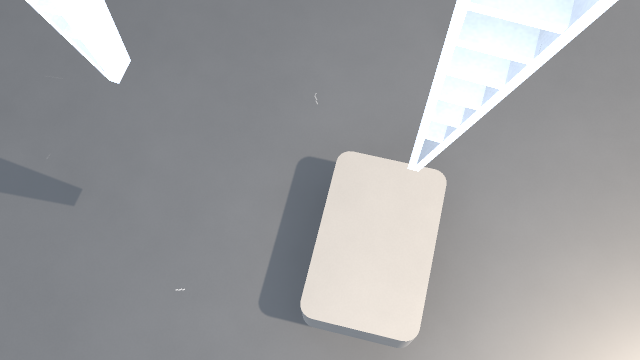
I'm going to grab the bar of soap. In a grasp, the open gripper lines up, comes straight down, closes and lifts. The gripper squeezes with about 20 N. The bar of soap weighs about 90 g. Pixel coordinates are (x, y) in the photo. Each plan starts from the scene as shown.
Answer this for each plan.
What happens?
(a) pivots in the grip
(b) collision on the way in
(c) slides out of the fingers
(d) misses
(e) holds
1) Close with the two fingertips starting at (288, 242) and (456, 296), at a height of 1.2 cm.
e
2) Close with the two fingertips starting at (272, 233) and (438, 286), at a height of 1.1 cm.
e
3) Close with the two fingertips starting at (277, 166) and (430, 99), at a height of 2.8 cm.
d
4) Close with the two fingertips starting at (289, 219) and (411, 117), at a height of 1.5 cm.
c
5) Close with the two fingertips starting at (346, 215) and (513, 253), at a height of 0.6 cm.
b
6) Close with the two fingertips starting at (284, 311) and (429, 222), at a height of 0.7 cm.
b
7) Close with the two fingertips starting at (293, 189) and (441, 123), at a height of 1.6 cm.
c
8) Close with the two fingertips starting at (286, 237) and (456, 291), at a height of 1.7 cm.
e
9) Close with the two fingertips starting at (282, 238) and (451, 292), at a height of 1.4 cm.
e
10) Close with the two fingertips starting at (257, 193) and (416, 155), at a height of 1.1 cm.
c
